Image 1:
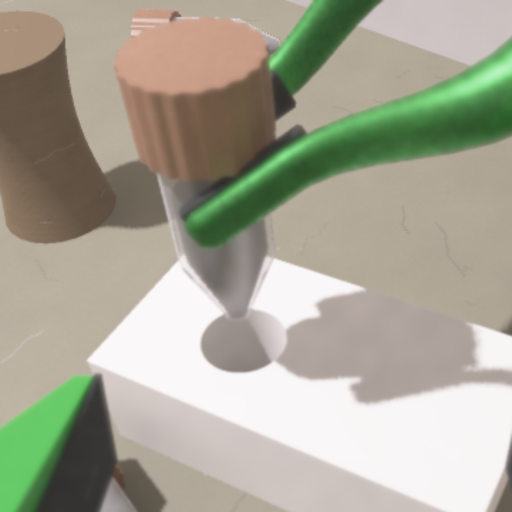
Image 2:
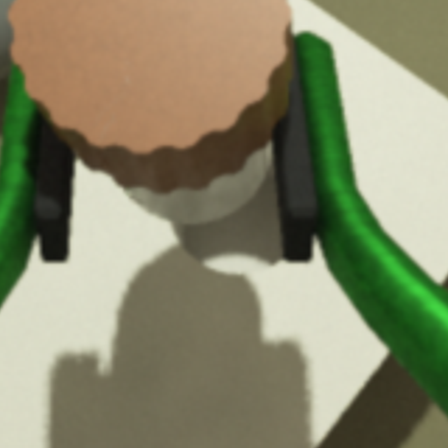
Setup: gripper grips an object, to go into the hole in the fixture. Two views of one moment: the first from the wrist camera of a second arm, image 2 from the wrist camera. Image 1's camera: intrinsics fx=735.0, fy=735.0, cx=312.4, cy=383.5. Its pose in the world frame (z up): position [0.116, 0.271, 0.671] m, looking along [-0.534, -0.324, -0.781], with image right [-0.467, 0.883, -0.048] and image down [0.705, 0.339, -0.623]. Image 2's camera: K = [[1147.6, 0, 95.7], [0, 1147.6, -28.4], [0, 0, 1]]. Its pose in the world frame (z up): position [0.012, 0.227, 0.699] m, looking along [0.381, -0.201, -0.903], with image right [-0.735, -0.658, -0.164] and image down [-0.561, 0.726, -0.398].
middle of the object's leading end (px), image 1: (238, 314)
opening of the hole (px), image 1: (243, 339)
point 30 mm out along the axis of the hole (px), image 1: (221, 221)
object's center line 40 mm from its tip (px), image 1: (203, 120)
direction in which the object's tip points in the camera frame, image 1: [0.05, 0.63, 0.78]
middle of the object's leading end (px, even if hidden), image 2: (200, 176)
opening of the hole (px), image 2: (238, 199)
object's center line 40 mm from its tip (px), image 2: (162, 58)
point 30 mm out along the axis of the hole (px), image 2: (221, 130)
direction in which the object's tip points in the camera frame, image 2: [0.16, 0.40, 0.90]
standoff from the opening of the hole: 11 mm
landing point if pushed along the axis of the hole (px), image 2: (208, 197)
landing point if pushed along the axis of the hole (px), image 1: (245, 352)
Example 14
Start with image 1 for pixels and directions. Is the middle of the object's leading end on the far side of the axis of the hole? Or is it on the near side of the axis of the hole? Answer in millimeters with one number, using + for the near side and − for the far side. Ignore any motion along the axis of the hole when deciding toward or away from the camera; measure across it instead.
4
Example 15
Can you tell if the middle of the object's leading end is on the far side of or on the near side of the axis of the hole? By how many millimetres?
near side, 4 mm
